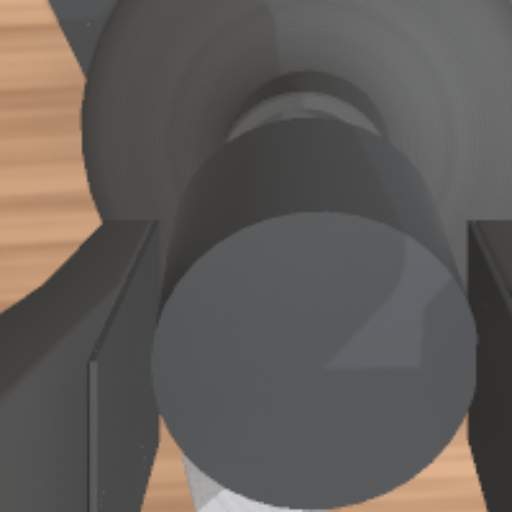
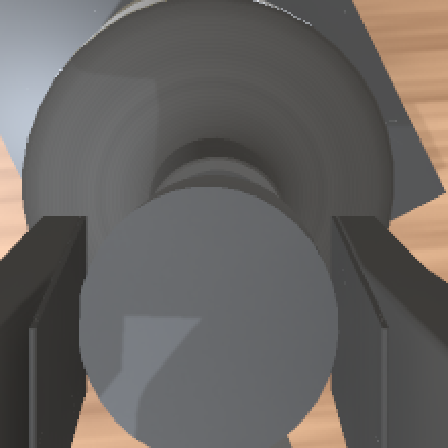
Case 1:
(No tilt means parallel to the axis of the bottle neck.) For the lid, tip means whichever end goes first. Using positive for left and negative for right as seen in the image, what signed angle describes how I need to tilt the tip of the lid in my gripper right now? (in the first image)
-6°
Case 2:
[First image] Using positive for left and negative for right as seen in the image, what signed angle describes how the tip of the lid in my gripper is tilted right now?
6°
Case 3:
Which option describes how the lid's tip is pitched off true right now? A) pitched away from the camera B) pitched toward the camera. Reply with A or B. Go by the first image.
B
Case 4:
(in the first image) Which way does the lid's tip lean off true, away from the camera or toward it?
Toward
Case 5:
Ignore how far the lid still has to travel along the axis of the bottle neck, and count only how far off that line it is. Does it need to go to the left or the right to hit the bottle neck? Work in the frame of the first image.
left
